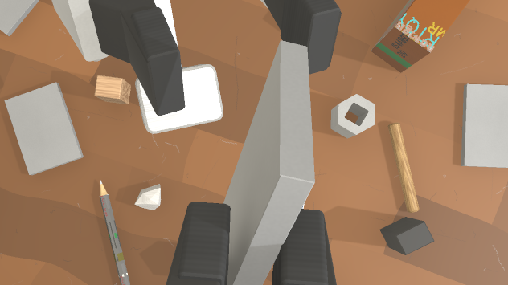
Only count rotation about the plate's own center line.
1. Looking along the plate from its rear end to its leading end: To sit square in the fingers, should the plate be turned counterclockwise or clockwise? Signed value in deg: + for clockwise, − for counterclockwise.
-12
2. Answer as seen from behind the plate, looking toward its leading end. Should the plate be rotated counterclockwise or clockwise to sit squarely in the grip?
counterclockwise
